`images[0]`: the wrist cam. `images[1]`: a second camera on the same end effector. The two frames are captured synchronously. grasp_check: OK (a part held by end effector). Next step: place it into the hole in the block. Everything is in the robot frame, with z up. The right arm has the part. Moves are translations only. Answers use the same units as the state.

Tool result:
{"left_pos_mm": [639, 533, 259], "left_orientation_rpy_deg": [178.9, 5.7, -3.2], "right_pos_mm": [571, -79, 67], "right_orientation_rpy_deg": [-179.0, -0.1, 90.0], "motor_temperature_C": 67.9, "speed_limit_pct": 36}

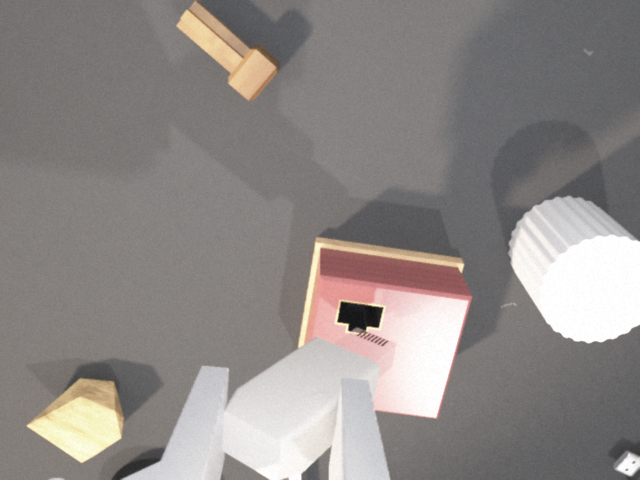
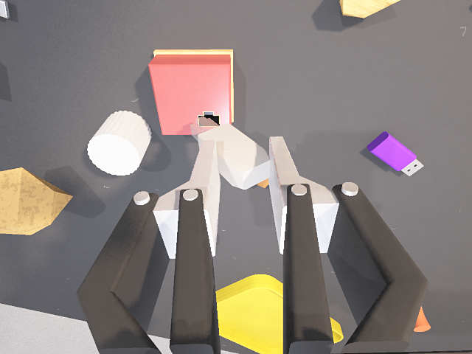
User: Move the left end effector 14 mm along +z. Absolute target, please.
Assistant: [639, 533, 273]

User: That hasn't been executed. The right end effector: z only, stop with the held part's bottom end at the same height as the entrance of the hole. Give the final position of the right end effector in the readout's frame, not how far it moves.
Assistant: [571, -79, 56]
